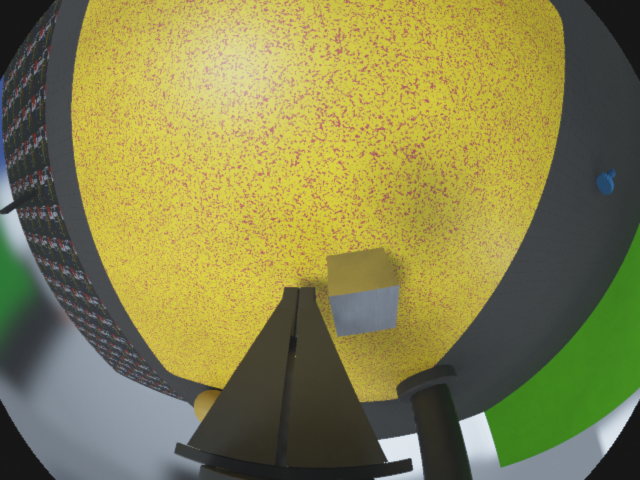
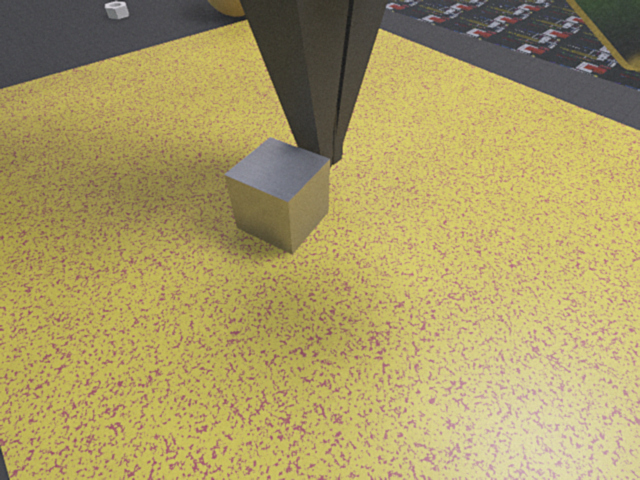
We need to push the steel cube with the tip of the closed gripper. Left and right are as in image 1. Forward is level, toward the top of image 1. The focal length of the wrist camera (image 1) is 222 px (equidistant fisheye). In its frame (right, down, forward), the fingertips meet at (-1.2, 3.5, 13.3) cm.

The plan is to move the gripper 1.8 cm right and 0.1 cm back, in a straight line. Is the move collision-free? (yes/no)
no

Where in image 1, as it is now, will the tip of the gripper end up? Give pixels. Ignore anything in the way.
(329, 298)

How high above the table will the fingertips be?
1.6 cm

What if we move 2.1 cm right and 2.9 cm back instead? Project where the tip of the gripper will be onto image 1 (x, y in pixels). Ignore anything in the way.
(332, 325)
